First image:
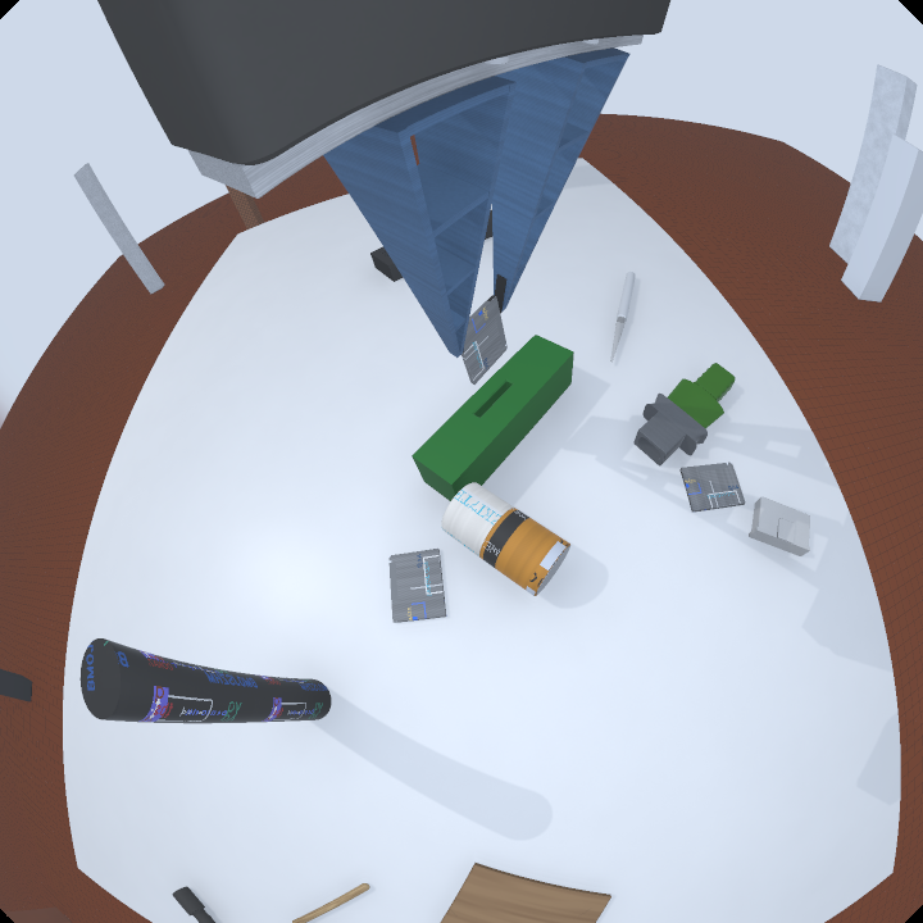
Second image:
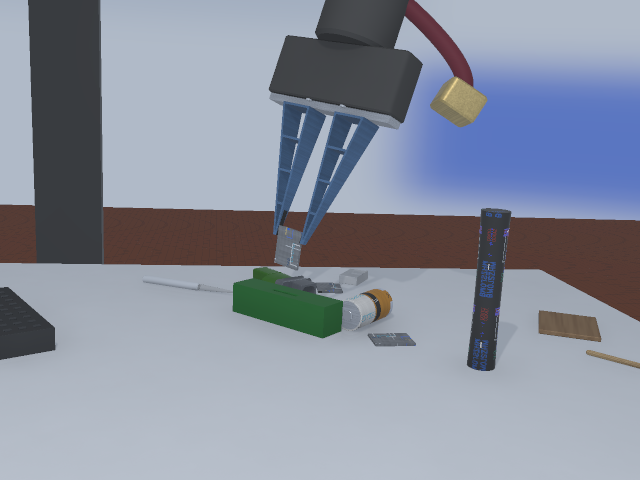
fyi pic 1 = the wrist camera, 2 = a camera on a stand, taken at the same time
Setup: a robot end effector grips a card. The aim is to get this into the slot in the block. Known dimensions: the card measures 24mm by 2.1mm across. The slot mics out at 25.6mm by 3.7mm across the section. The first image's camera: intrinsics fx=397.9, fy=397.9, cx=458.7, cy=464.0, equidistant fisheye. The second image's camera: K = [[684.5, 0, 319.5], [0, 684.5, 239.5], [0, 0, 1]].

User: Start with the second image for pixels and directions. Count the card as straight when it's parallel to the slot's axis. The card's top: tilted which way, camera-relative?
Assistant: Toward the camera.

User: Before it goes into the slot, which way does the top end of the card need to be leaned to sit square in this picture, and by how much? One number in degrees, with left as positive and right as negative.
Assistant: 5°

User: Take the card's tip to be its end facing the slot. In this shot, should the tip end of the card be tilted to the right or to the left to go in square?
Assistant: It should be tilted to the right.

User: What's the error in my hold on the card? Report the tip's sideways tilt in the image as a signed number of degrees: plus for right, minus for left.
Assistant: -5°
